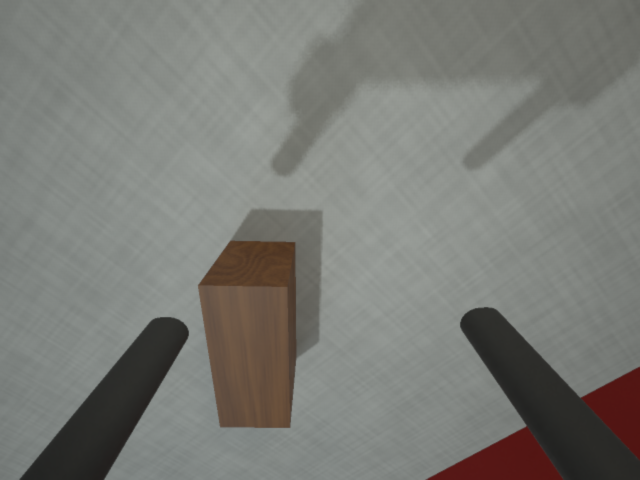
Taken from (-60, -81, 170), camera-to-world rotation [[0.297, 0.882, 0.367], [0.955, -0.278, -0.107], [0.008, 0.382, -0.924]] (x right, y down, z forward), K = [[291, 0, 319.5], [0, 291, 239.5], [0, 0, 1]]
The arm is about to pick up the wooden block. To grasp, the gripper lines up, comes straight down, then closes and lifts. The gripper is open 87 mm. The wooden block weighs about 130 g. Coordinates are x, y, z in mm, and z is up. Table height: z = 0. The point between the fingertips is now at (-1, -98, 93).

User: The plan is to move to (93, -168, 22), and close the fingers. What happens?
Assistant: A finger catches its edge, and pushes it aside.

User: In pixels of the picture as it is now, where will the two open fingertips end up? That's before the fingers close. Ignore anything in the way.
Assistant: (202, 388) and (327, 384)

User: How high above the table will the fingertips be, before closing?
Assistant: 22 mm

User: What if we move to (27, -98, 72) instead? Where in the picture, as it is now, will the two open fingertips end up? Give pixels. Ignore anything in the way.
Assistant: (240, 345) and (444, 339)

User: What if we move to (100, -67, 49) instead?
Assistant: (349, 398) and (498, 394)
